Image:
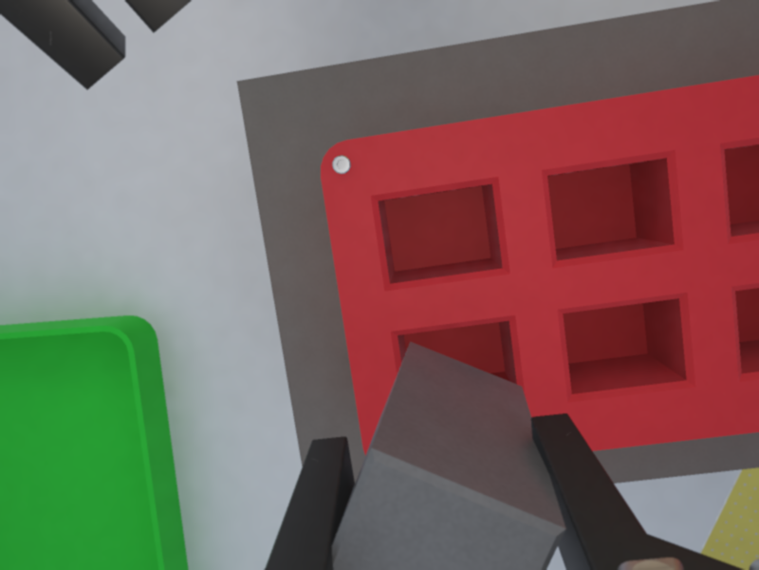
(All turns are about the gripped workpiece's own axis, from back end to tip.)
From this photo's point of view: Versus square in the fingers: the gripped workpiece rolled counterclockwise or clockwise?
clockwise
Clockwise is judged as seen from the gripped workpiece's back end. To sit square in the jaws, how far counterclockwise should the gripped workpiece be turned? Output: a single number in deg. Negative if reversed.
28
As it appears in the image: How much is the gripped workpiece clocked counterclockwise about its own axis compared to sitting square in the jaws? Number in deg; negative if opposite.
-28
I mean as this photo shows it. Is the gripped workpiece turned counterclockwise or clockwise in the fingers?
clockwise
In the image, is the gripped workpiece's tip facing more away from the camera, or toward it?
away
